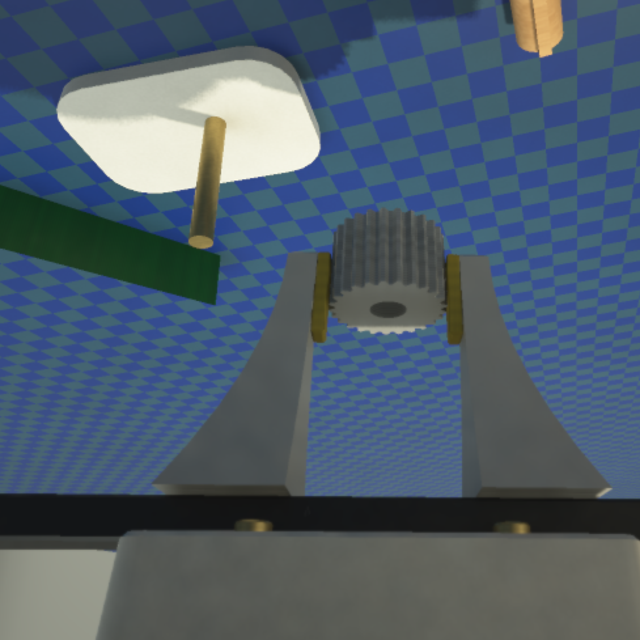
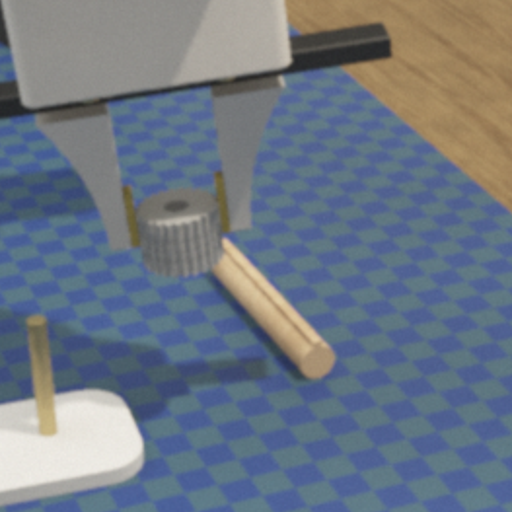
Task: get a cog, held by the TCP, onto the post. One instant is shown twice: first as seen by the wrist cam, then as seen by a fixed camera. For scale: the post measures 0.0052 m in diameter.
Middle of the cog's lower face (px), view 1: [388, 239]
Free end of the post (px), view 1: [200, 242]
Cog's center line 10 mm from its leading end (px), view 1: [388, 283]
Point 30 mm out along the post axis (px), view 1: [184, 374]
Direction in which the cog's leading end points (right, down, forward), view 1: [-0.01, -0.82, 0.58]
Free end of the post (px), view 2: [36, 320]
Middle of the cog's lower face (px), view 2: [183, 257]
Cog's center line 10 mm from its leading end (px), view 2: [179, 224]
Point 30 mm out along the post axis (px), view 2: [25, 219]
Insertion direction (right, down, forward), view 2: [0.05, 0.85, 0.52]
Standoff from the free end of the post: 9 mm
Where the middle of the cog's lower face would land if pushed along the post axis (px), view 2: [185, 287]
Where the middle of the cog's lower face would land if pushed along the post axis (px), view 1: [385, 202]

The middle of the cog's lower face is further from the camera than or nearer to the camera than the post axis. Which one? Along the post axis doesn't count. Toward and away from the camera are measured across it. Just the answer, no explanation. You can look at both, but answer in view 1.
Nearer

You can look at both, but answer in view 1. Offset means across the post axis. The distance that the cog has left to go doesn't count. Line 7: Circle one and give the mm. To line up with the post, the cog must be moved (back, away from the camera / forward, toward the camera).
Back, away from the camera, 17 mm

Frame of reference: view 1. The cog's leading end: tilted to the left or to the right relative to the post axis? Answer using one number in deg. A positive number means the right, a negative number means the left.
4

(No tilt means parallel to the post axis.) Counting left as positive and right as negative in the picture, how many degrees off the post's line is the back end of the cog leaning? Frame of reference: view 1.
4°

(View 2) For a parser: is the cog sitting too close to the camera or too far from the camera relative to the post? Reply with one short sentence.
It is too far from the camera.

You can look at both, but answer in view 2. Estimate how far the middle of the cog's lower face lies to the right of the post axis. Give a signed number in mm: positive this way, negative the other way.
41

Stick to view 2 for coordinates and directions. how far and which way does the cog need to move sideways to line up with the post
41 mm left
